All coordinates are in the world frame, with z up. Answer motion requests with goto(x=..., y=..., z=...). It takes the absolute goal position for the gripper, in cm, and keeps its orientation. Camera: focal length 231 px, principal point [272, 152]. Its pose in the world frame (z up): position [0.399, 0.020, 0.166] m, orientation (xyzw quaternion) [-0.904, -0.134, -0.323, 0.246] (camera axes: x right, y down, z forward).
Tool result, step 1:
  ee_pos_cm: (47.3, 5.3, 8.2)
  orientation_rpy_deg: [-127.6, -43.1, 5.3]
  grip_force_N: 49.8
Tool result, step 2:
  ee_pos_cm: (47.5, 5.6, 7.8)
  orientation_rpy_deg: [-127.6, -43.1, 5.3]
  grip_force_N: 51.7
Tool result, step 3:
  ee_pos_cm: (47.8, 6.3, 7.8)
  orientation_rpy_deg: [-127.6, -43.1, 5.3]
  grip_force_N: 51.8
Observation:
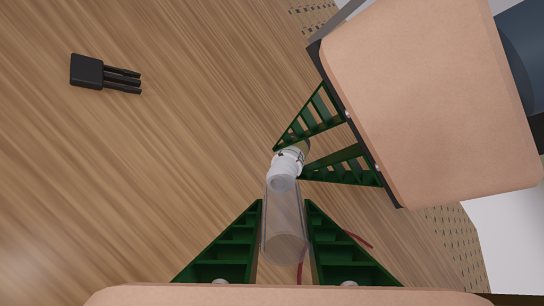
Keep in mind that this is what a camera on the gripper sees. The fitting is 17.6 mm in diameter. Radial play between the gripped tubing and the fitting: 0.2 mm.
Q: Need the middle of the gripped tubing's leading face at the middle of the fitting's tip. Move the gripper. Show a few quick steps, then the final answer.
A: Now at (47.8, 6.3, 7.8)
Move by (-0.1, 0.3, -0.3)
x: 47.8 - 0.1 = 47.7
y: 6.3 + 0.3 = 6.6
z: 7.8 - 0.3 = 7.5
Answer: goto(x=47.7, y=6.6, z=7.5)
